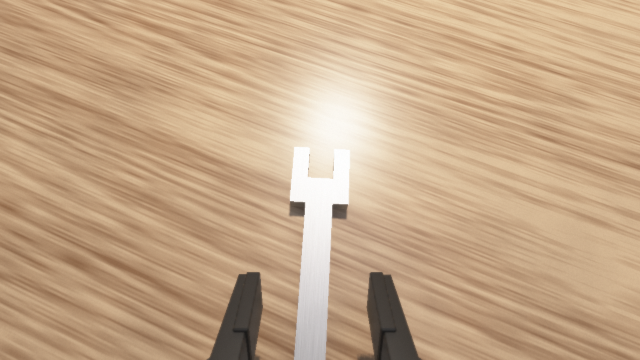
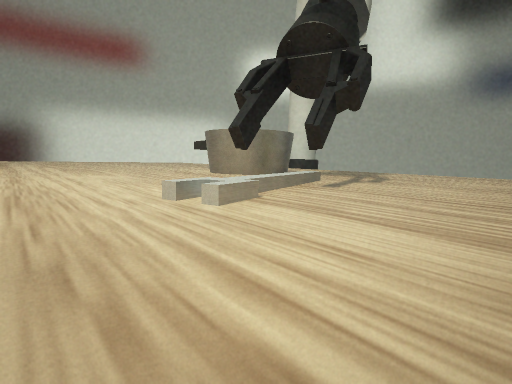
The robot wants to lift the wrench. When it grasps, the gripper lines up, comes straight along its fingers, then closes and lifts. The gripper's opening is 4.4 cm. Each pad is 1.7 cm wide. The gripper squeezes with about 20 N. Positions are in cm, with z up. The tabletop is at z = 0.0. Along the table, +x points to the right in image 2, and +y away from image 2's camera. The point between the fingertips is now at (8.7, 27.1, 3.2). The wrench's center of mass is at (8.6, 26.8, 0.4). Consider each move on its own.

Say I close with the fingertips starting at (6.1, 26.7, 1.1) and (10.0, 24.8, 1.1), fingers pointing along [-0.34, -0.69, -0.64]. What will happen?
It's held firmly, and lifts cleanly.

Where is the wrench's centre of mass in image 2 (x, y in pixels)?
(270, 181)

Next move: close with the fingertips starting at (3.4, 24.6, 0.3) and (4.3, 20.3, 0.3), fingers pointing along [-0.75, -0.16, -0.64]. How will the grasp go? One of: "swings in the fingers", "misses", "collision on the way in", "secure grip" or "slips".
collision on the way in

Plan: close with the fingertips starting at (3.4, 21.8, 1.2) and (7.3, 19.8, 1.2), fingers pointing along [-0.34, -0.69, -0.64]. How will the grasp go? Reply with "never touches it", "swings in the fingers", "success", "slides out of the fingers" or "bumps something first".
success

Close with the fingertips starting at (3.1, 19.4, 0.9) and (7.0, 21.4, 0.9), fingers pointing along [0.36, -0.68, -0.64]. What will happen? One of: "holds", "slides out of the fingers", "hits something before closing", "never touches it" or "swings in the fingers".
hits something before closing
